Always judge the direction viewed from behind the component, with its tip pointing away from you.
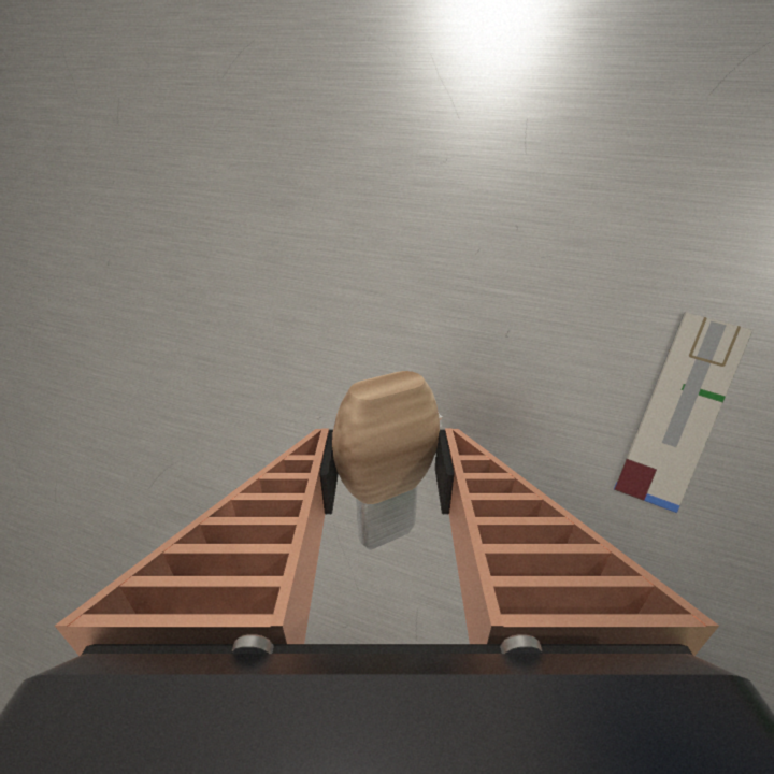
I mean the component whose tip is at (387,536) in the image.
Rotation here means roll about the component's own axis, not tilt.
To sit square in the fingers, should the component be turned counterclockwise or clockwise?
clockwise

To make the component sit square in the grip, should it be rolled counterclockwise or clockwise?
clockwise
